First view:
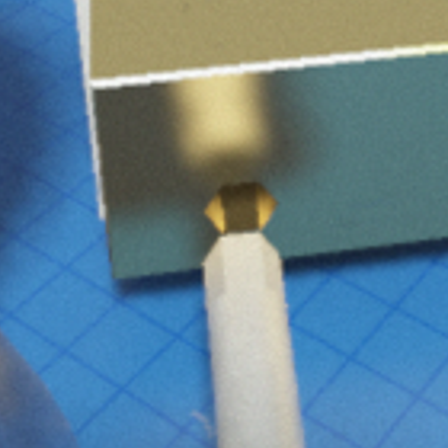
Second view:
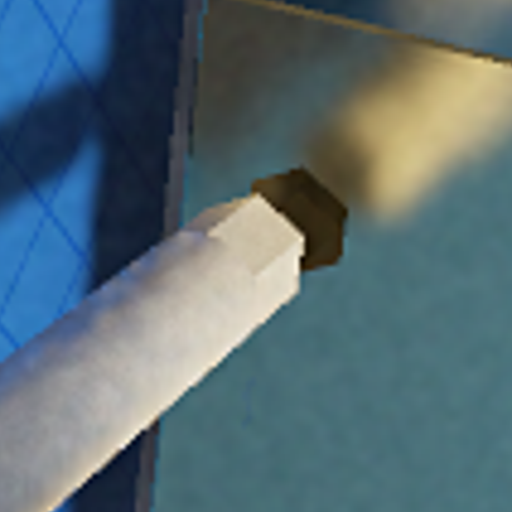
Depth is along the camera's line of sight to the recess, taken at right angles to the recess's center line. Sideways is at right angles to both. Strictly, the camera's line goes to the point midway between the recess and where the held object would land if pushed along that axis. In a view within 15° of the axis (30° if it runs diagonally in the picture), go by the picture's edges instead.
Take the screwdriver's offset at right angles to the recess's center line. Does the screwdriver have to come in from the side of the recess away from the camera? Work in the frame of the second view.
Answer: No
